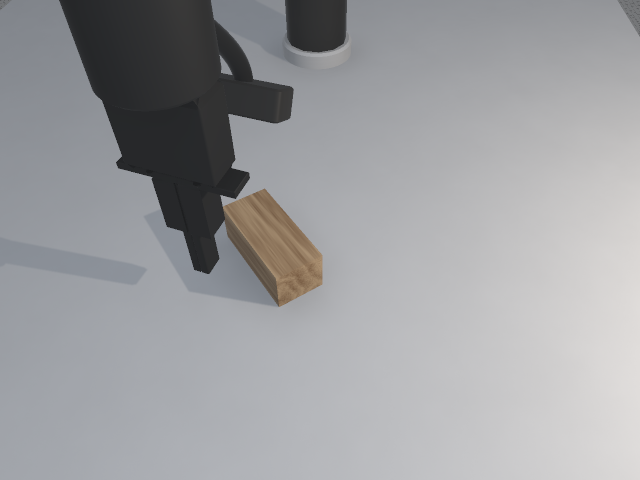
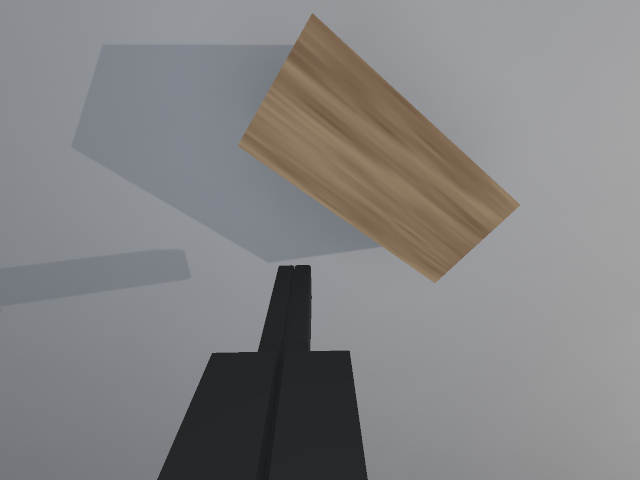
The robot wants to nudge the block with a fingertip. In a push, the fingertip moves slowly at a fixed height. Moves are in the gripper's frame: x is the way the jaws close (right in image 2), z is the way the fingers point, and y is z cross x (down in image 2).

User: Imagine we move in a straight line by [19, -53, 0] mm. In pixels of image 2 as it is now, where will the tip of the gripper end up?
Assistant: [342, 155]

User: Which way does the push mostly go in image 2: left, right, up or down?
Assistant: up

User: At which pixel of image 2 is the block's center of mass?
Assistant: [375, 166]

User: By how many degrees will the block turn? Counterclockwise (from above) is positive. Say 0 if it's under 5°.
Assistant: -30

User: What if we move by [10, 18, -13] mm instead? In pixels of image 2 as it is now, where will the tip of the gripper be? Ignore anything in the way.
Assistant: [318, 334]

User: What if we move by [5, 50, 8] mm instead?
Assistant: [311, 347]

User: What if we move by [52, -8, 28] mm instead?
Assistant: [398, 235]
